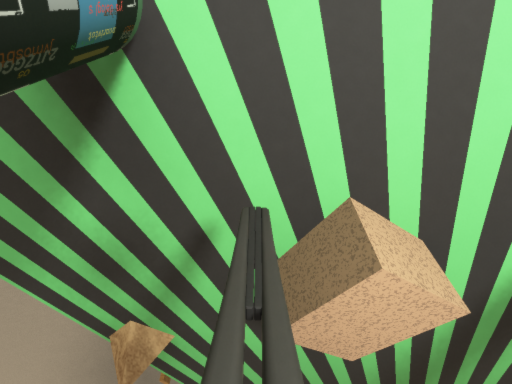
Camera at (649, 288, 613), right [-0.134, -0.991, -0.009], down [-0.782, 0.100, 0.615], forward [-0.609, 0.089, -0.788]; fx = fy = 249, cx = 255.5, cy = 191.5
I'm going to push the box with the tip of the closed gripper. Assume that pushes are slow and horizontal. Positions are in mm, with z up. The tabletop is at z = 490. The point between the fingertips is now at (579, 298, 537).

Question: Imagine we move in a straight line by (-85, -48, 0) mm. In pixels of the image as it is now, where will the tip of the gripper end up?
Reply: (352, 307)

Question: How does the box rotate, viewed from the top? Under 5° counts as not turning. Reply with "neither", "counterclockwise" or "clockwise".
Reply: neither

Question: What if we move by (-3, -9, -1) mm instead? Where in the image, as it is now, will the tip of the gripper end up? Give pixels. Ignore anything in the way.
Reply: (278, 215)

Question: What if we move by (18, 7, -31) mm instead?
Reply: (235, 141)

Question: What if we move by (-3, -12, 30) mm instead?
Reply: (290, 278)

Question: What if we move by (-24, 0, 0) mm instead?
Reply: (262, 249)

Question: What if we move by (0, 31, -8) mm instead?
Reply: (187, 207)
